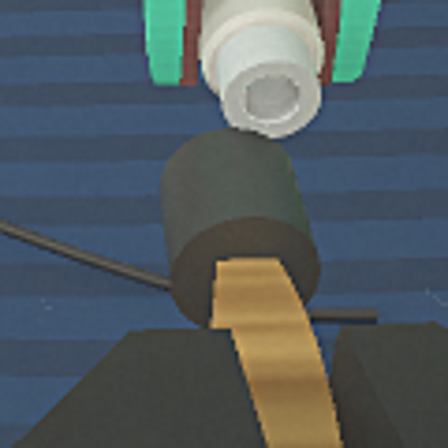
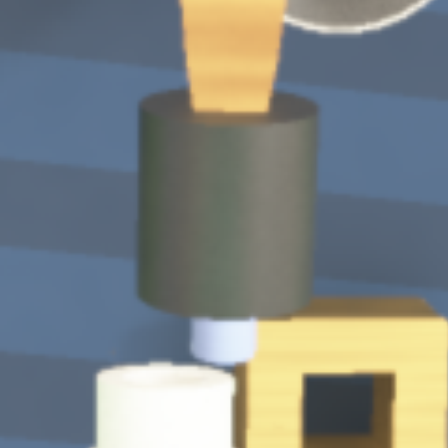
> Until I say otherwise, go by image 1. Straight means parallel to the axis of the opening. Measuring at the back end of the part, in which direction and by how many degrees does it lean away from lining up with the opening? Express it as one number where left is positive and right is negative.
-2°
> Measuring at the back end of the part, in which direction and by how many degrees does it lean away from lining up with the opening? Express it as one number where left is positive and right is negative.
-2°
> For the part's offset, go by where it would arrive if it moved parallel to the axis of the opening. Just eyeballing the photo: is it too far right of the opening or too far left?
It's too far left.
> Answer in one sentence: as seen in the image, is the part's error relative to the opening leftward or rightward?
Its error is leftward.
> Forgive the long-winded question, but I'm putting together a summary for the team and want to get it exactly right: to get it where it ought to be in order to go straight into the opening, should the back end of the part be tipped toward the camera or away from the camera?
Away
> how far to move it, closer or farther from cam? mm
closer, 6.4 mm
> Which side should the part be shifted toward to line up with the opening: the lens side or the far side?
the lens side
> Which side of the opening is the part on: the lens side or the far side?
the far side
